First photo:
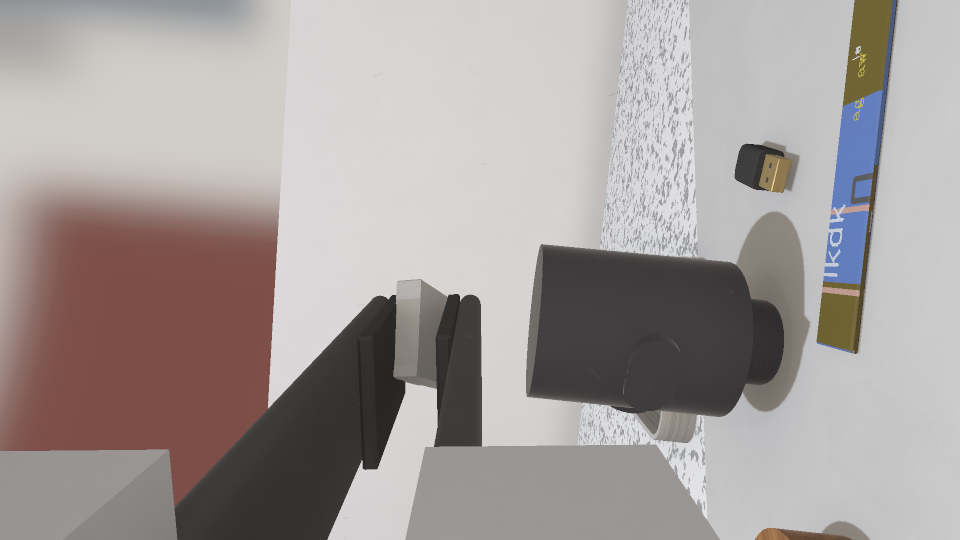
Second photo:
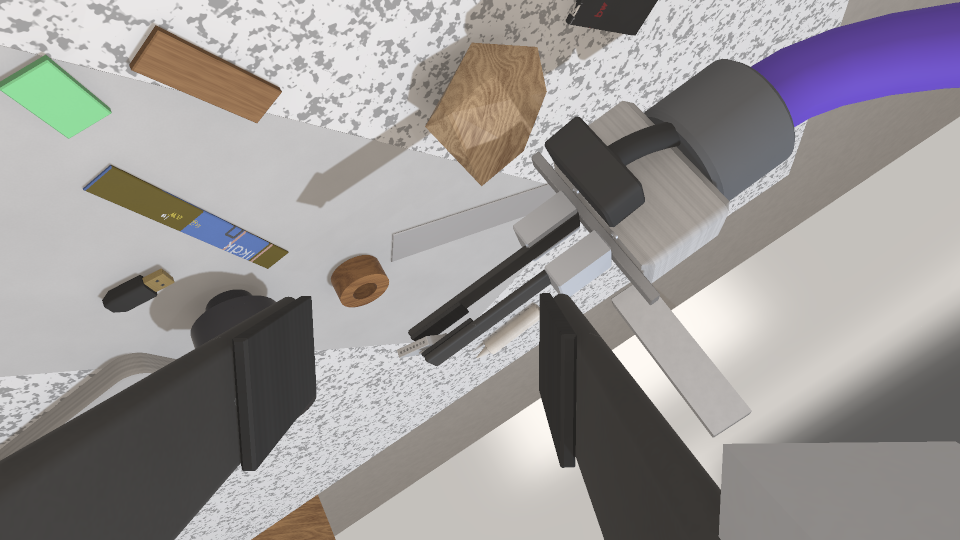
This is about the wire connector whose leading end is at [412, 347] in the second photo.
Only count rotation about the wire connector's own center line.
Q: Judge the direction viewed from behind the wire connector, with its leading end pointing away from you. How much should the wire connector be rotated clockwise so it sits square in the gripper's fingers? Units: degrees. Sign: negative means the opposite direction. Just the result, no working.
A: 18

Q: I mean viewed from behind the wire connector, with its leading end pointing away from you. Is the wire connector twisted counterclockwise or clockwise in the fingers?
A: Counterclockwise

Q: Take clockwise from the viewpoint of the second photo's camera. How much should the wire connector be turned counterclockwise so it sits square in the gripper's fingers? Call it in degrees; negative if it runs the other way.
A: 18
